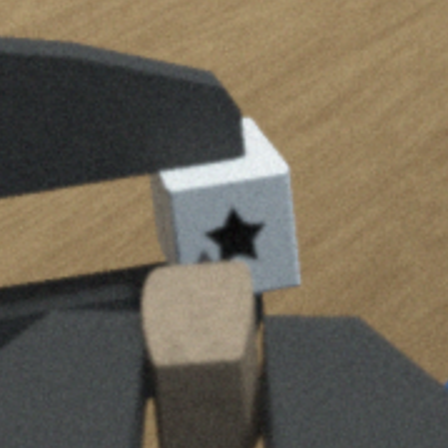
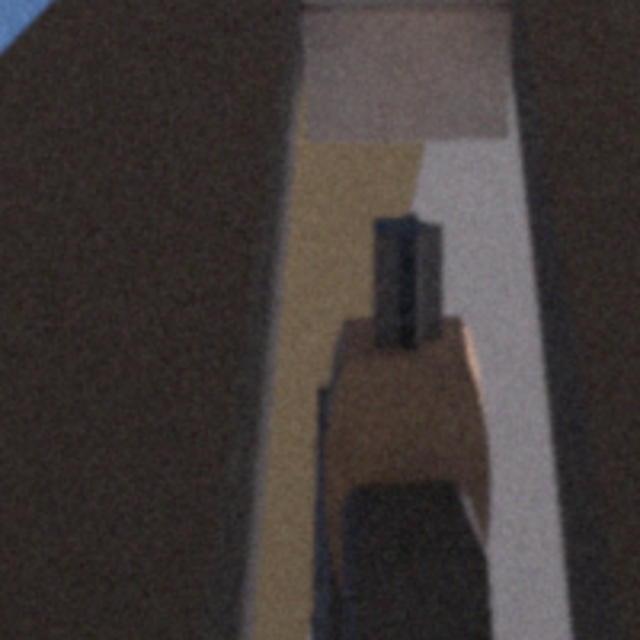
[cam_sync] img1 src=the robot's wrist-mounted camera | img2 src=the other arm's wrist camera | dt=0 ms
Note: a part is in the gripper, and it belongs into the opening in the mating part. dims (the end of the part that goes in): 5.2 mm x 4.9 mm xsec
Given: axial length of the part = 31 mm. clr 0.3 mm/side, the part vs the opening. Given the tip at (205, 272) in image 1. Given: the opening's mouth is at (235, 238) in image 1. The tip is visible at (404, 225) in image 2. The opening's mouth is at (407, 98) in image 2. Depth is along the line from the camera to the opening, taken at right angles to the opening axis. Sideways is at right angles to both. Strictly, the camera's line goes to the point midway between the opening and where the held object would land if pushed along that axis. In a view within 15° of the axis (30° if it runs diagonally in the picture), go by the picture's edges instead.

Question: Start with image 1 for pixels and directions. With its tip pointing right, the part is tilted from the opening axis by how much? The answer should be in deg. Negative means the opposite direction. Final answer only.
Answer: +9
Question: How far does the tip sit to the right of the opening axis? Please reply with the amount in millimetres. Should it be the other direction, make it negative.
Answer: -4.3
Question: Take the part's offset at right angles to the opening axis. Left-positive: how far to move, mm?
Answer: -4.3 mm
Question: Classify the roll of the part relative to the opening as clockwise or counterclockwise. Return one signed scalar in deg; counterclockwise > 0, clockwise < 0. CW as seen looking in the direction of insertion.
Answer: -2
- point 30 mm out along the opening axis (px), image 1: (295, 347)
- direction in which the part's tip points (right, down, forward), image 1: [0.01, -0.26, 0.96]
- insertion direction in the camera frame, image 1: [-0.15, -0.24, 0.96]
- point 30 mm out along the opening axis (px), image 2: (410, 429)
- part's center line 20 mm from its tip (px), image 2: (406, 468)
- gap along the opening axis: 7.7 mm
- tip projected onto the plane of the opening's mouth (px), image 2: (403, 130)
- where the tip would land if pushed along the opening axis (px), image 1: (194, 248)
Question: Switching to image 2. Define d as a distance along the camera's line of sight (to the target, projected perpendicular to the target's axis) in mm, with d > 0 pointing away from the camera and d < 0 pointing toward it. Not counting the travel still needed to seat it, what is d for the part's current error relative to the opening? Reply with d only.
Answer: -4.5
